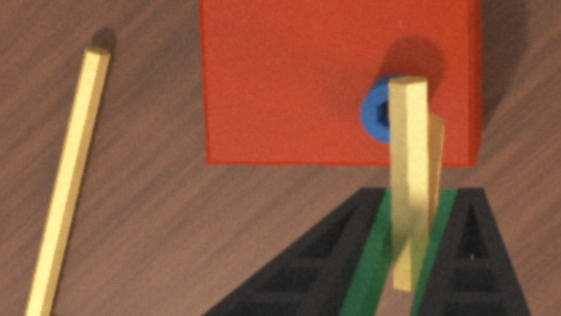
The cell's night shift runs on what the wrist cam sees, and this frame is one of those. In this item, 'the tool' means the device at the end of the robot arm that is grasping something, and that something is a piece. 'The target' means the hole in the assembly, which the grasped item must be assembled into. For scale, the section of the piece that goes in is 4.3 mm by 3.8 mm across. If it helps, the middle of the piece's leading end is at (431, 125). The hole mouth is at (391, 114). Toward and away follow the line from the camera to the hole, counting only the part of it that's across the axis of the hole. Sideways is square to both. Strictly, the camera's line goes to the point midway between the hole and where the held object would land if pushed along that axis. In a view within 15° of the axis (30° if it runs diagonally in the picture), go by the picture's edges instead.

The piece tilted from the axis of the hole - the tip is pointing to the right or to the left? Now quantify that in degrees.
3 degrees left
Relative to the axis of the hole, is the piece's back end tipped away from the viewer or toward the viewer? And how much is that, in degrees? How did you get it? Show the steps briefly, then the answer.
If it were straight, the piece would be seen about 19° from end-on
It's seen about 15° from end-on
Its back end leans 19 - 15 = 4° toward the viewer, so its tip points away from the viewer
=> 4 degrees toward
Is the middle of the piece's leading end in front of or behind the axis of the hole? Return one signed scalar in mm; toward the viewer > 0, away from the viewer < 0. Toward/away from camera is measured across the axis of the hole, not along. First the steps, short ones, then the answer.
Tip at (431, 125), hole at (391, 114)
Gap along the axis ≈ 6.1 mm
Pushed straight in, it lands at (435, 113)
Its miss has a component of 18.0 px toward the viewer
Scale that way ≈ 6.11 px/mm
Offset = 18.0 / 6.11 = 2.9 mm
=> +2.9
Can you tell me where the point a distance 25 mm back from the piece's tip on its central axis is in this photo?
(424, 174)
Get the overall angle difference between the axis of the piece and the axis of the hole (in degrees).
5
